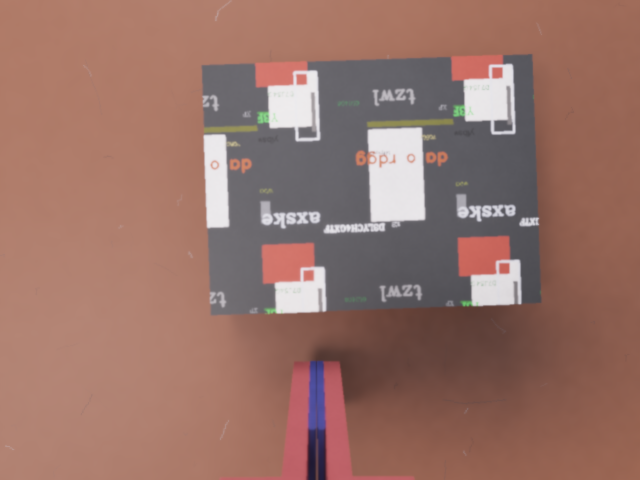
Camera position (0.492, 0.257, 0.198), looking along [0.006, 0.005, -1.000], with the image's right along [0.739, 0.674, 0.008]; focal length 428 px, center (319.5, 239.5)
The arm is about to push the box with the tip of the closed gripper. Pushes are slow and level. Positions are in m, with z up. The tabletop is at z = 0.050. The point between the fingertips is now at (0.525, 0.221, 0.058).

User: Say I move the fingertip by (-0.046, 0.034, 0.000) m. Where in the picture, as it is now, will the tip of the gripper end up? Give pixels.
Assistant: (283, 216)

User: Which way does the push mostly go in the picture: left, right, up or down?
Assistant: up

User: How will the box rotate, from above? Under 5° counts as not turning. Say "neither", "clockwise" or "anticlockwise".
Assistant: clockwise
